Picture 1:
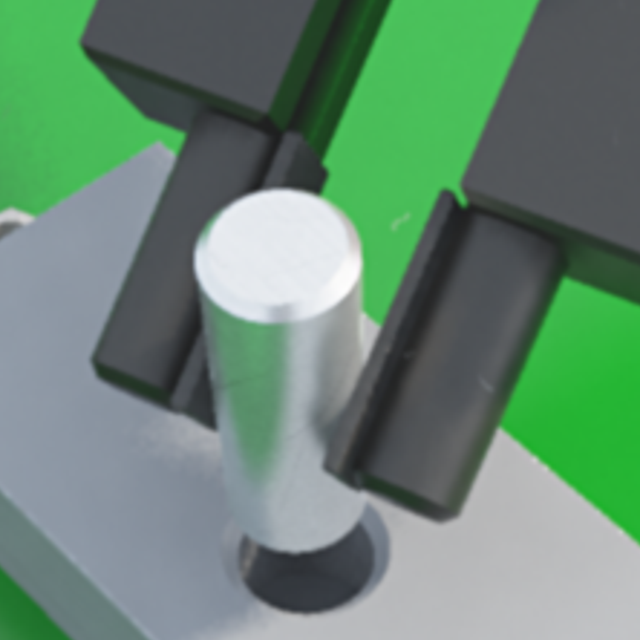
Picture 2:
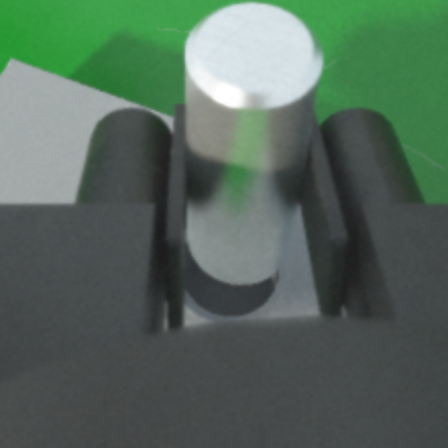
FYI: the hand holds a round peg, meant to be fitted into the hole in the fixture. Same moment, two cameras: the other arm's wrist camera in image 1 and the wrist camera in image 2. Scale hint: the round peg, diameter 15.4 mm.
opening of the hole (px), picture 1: (305, 548)
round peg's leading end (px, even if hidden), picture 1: (297, 496)
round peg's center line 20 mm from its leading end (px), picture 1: (289, 393)
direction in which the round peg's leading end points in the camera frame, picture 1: [0.06, 0.46, 0.88]
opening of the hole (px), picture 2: (230, 262)
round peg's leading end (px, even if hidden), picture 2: (239, 238)
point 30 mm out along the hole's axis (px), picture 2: (242, 174)
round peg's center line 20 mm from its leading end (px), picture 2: (245, 165)
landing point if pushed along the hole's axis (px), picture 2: (235, 262)
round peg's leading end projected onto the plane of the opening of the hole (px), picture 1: (298, 545)

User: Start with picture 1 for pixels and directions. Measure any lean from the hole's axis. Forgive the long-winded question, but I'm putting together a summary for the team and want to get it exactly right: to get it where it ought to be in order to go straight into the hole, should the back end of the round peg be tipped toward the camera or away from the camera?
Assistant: Away

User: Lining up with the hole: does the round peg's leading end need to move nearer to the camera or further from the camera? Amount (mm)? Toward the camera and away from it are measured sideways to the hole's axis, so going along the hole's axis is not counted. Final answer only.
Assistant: 0.4 mm nearer

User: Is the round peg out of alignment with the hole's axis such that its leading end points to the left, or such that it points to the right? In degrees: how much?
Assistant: 1° right

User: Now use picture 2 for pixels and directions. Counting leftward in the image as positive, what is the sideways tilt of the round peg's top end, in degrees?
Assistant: 2°

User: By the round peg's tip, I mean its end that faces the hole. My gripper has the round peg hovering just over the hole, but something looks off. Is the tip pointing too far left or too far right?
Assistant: Too far right.
